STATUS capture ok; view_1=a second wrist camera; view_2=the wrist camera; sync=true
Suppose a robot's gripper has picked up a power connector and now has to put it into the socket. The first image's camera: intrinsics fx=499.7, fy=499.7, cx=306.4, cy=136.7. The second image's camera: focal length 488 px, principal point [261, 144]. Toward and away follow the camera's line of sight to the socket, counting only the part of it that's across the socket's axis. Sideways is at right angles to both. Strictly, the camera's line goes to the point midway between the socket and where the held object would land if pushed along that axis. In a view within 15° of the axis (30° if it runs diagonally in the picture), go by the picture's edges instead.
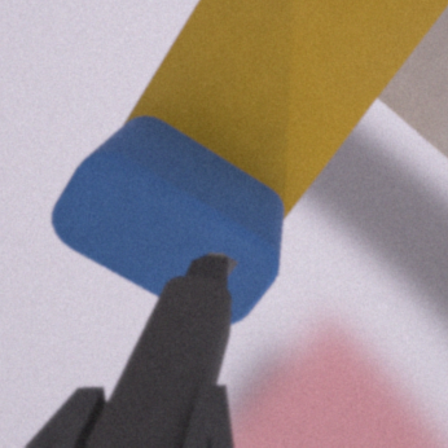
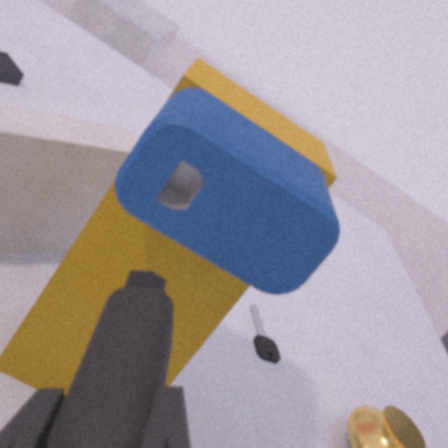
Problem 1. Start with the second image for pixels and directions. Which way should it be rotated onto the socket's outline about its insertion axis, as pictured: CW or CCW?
CW

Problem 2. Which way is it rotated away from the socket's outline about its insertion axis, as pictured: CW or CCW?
CCW

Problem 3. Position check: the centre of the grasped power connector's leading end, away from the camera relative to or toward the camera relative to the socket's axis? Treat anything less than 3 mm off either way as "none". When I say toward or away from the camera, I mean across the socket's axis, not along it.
away

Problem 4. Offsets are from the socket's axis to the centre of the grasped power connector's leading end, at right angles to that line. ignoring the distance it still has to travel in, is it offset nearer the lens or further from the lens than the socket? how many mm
further from the lens, 16.5 mm

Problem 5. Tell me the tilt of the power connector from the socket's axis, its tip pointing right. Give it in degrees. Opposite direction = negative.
-2

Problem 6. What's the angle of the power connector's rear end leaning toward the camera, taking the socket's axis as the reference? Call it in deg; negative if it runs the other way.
4

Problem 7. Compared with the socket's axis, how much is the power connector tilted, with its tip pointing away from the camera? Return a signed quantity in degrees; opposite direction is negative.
4
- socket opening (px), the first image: [212, 272]
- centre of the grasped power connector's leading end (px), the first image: [209, 279]
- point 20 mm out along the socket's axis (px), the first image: [198, 318]
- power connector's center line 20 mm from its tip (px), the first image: [185, 346]
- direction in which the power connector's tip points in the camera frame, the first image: [0.05, -0.37, 0.93]
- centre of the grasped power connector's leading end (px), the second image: [147, 296]
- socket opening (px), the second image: [181, 188]
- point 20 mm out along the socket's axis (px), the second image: [169, 222]
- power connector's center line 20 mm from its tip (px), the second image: [131, 353]
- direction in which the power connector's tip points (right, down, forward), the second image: [-0.07, -0.26, 0.96]
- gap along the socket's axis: 26.4 mm
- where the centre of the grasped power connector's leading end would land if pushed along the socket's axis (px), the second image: [167, 239]
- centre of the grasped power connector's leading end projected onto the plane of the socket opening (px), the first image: [226, 223]

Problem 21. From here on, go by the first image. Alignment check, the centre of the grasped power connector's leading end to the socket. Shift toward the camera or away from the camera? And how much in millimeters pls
16.6 mm away
